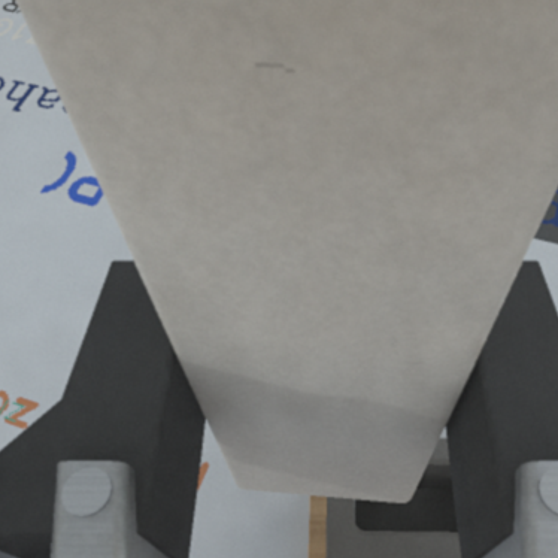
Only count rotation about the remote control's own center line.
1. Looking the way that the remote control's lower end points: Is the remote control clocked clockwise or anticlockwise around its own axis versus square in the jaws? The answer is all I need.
Clockwise
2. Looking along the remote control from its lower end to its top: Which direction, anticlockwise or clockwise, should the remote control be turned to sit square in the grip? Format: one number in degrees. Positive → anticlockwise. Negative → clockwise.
-5
